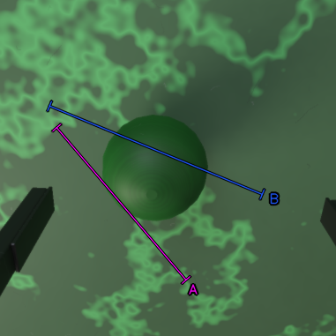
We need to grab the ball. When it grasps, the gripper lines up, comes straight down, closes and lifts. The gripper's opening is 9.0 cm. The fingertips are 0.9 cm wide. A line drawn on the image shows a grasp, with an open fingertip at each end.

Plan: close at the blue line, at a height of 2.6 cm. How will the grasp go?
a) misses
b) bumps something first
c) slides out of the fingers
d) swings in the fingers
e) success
e
